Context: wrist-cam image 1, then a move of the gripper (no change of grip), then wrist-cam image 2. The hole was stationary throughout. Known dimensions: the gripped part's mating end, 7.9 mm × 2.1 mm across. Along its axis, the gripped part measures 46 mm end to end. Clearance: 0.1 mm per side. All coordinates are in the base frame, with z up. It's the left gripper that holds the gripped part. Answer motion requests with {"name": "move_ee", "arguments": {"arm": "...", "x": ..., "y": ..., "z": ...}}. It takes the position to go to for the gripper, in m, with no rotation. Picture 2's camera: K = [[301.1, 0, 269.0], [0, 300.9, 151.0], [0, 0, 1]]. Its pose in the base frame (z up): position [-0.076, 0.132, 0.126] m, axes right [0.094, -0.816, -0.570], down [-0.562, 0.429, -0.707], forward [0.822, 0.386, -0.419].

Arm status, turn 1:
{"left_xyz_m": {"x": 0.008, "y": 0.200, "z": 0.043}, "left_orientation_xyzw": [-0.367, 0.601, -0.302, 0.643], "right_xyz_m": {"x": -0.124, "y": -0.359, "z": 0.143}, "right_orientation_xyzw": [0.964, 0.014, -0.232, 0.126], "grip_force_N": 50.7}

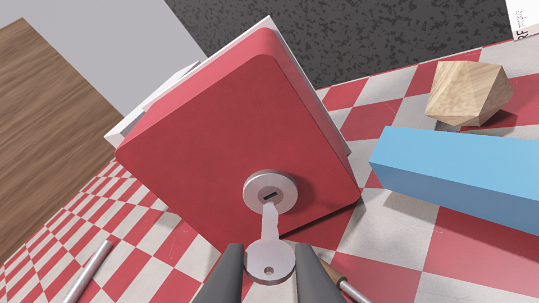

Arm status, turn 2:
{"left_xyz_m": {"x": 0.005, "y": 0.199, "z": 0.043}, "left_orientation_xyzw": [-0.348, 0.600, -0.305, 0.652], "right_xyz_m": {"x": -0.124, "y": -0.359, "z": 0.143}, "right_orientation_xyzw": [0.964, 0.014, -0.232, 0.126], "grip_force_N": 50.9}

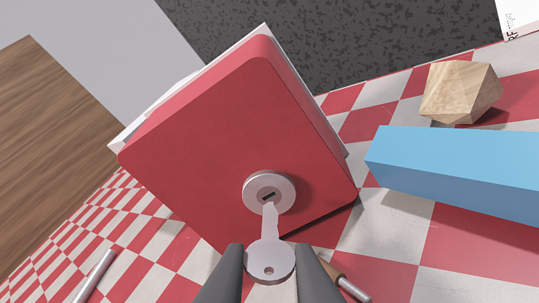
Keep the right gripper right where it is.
{"name": "move_ee", "arguments": {"arm": "right", "x": -0.124, "y": -0.359, "z": 0.143}}

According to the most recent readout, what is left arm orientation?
[-0.348, 0.600, -0.305, 0.652]
